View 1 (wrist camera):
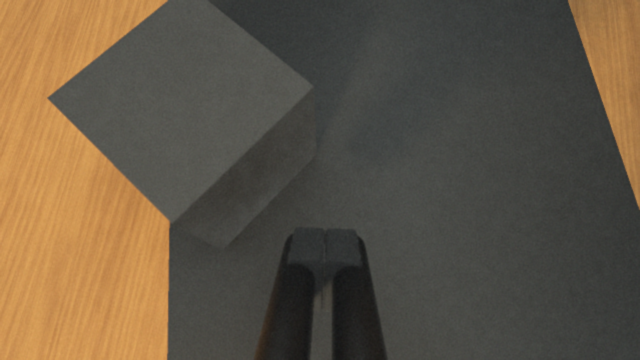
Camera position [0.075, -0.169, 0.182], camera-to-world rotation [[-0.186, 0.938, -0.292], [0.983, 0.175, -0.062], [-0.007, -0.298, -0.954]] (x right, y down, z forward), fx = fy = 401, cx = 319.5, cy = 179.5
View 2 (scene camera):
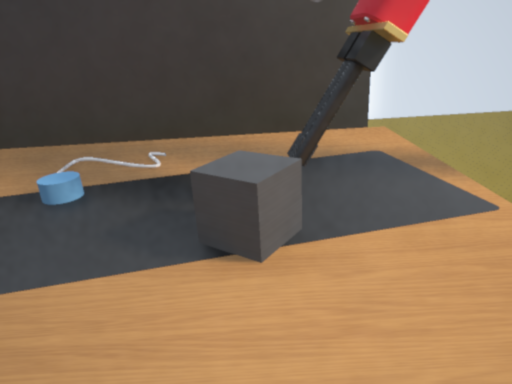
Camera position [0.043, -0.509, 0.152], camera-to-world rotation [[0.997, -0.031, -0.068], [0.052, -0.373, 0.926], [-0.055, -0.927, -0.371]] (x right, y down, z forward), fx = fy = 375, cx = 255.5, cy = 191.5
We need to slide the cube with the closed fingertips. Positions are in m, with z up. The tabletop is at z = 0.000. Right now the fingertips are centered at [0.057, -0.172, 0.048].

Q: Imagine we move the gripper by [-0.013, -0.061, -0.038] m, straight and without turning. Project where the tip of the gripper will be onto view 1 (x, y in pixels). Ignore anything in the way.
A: [192, 207]

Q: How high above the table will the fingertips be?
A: 0.010 m

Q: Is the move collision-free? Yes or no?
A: No

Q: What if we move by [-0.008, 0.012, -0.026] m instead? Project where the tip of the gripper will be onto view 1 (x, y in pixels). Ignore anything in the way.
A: [358, 246]

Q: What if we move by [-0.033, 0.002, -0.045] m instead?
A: [342, 193]
